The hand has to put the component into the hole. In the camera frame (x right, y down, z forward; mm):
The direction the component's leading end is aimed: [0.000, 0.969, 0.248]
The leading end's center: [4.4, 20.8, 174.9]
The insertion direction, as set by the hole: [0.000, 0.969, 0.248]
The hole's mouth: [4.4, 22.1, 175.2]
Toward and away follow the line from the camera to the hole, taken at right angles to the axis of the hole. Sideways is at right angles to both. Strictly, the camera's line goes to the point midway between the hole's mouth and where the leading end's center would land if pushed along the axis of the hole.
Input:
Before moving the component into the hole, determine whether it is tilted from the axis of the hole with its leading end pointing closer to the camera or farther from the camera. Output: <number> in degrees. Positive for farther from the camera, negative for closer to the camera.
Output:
0

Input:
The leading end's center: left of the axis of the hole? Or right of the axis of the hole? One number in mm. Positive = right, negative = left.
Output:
0.0

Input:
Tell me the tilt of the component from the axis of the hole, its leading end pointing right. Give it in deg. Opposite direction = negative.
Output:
0
